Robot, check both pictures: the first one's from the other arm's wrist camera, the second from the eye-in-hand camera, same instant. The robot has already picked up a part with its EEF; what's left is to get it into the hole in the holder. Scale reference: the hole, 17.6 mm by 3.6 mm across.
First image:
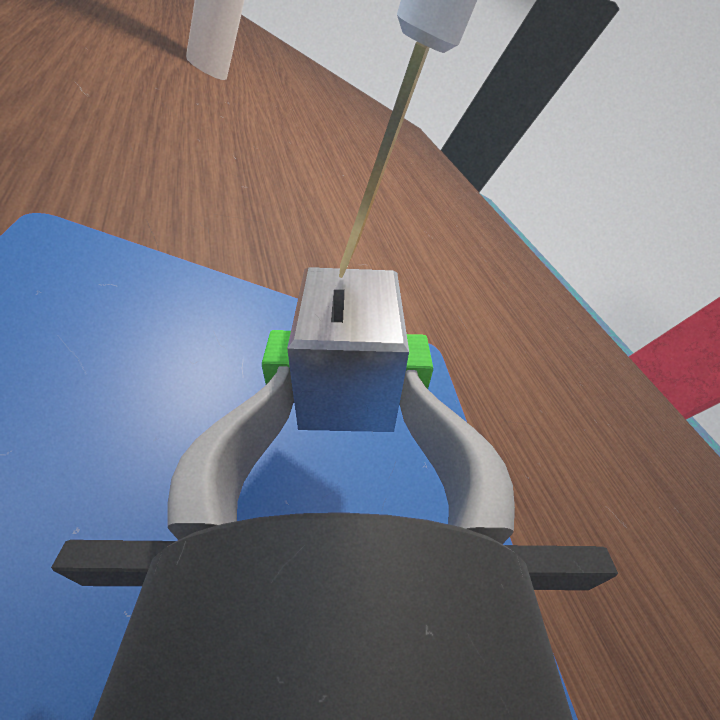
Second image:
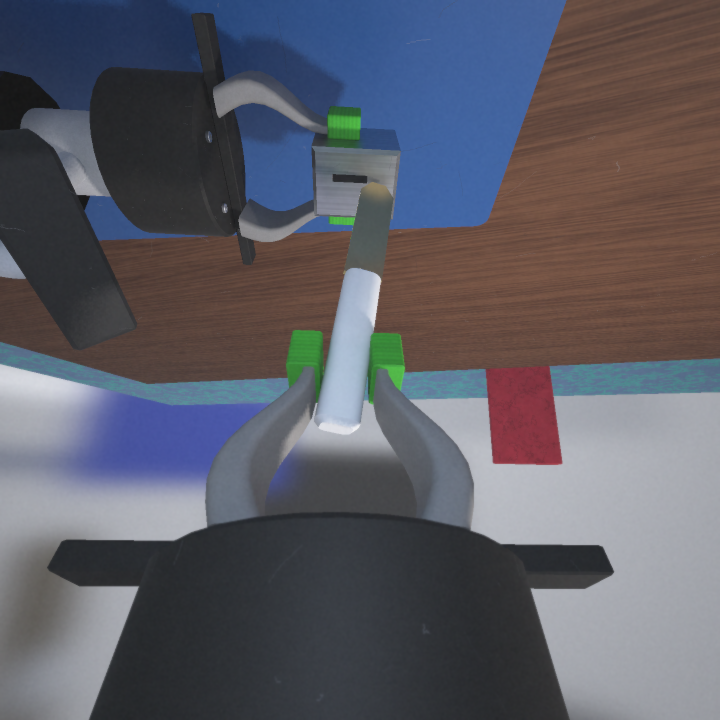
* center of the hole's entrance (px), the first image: (338, 305)
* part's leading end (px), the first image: (343, 271)
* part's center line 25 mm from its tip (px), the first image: (367, 202)
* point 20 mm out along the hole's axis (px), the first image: (338, 243)
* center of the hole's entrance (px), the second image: (349, 178)
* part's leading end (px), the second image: (378, 184)
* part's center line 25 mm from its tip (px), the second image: (372, 218)
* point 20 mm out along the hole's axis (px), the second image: (349, 194)
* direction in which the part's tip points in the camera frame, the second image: [0.14, -0.87, 0.48]
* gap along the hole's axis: 3 mm
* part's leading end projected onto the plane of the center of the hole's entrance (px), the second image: (378, 182)
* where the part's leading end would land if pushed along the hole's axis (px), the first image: (343, 280)

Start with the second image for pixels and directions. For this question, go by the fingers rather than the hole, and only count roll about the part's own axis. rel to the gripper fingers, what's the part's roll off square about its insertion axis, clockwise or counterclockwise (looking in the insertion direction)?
clockwise

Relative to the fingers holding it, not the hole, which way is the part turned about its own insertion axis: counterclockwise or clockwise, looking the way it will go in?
Clockwise

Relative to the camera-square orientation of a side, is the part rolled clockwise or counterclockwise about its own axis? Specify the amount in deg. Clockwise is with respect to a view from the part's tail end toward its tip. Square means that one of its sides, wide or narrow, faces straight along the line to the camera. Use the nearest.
clockwise, 8°

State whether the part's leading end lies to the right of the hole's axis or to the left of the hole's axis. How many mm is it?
right, 14 mm

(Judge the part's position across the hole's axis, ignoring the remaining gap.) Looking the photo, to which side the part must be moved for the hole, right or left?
Left

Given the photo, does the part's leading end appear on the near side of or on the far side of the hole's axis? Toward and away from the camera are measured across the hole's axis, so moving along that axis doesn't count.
far side

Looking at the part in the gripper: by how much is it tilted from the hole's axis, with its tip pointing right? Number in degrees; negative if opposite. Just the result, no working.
9

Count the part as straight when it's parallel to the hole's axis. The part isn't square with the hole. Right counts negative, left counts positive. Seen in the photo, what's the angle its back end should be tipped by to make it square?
-9°

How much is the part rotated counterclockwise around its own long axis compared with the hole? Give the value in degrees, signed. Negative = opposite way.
-12

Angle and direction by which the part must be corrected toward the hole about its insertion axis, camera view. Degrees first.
12° counterclockwise

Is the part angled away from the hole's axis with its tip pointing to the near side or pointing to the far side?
near side

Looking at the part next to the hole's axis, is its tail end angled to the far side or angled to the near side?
far side
